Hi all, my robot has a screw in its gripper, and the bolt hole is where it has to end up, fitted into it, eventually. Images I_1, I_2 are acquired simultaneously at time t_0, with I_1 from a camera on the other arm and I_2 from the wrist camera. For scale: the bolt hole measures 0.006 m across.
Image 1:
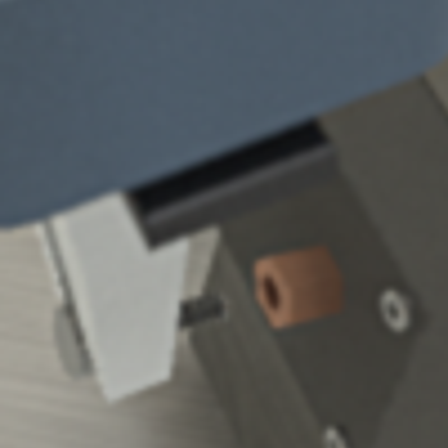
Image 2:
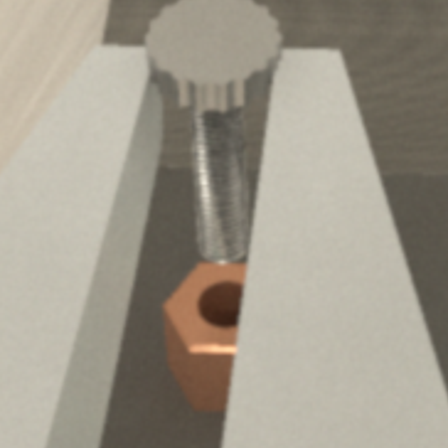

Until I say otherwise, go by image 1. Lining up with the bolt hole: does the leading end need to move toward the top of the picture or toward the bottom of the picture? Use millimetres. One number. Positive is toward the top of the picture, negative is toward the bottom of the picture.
0

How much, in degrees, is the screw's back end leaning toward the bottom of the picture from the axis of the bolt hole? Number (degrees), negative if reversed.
0.1
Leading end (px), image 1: (221, 305)
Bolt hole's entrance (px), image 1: (271, 293)
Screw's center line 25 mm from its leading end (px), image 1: (83, 339)
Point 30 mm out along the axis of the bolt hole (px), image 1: (107, 333)
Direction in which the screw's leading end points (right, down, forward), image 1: [0.94, -0.17, 0.29]
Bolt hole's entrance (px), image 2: (226, 304)
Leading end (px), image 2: (223, 245)
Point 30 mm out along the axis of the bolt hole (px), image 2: (216, 96)
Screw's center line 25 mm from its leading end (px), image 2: (214, 62)
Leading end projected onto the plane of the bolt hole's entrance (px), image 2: (226, 304)
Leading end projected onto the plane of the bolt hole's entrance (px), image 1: (271, 293)

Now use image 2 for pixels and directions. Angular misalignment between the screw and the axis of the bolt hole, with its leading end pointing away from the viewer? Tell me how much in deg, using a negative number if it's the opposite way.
-0.3
